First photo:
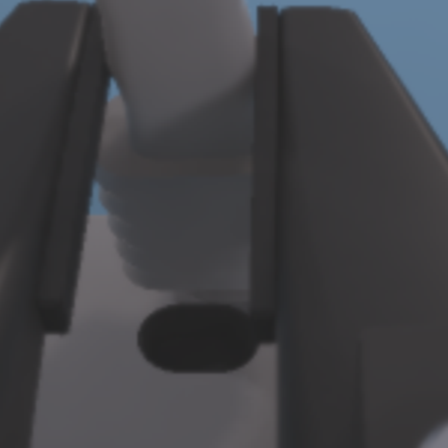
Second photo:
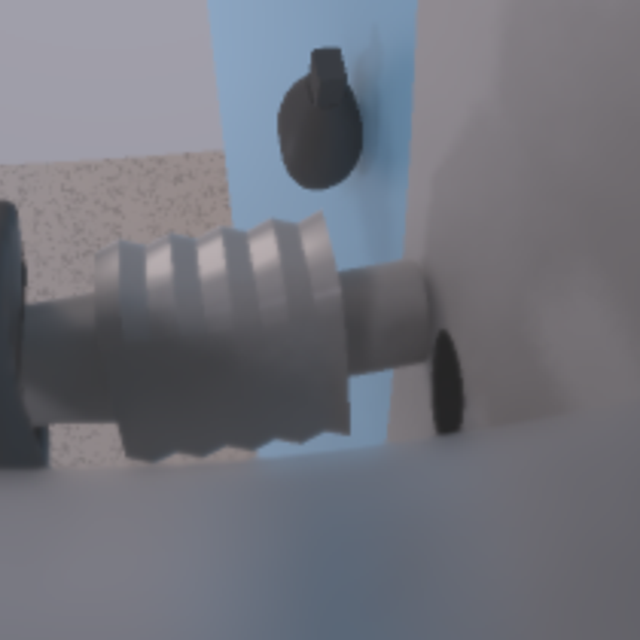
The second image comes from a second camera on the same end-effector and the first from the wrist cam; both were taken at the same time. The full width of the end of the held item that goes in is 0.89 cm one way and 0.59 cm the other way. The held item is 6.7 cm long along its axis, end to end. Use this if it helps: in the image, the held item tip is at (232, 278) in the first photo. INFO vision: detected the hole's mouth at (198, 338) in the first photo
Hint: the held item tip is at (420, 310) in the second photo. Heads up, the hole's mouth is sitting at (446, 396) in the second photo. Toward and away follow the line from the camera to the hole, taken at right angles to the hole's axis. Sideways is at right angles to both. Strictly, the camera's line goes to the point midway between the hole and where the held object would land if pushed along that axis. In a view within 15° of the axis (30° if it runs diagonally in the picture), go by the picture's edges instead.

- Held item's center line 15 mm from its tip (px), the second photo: (215, 345)
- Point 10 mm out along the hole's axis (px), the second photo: (305, 417)
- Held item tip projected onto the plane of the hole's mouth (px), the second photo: (427, 309)
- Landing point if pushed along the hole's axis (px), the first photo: (232, 281)

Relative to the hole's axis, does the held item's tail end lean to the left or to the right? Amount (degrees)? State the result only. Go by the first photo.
5° left

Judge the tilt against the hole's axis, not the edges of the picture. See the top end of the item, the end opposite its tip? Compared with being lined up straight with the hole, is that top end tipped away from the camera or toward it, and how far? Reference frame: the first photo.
Away from the camera, 2 degrees.

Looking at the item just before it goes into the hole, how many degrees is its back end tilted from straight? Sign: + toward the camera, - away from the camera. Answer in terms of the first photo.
-2°

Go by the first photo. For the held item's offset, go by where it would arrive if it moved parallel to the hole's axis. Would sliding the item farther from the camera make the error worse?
Yes

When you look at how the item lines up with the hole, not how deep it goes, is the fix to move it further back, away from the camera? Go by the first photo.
No
